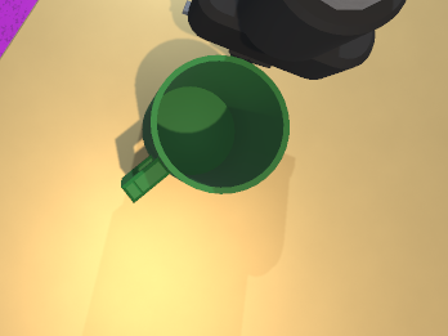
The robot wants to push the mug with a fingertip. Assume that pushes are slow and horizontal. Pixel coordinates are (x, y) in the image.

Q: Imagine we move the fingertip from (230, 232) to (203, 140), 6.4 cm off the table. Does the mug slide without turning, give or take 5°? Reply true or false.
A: true
